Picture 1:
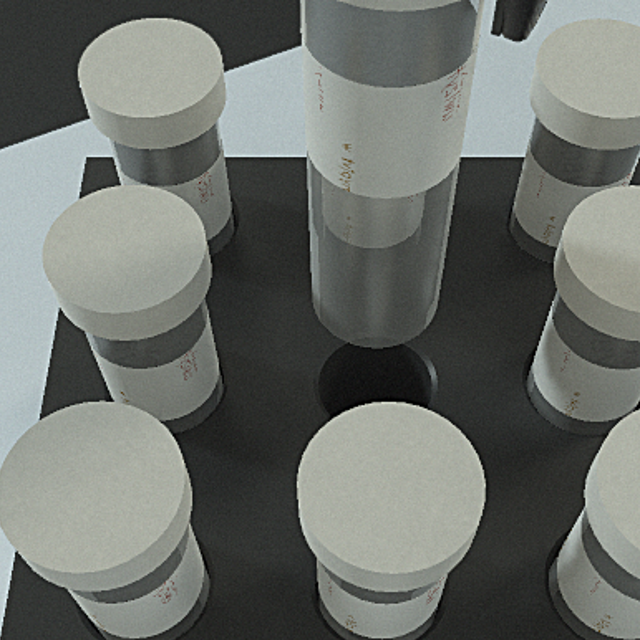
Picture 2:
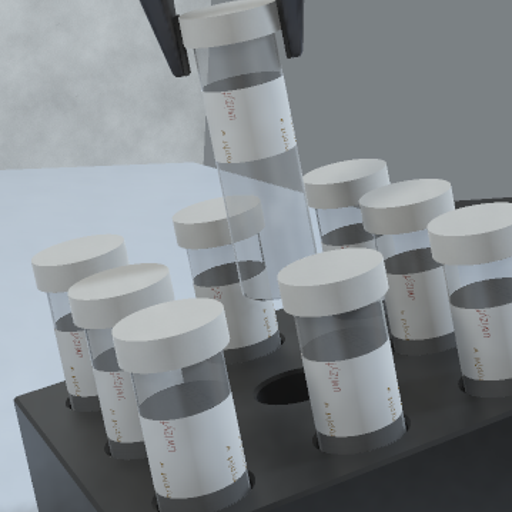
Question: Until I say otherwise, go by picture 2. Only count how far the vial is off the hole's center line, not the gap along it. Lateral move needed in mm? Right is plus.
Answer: -1.3 mm
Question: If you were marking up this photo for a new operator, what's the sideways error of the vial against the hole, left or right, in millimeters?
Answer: Right, 1.3 mm
